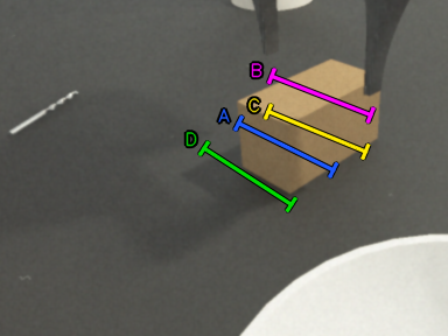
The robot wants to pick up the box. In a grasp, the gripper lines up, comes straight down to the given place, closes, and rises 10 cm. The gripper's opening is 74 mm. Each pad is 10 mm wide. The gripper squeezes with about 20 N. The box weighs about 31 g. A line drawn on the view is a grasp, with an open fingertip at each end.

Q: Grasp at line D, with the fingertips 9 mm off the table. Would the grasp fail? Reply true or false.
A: true
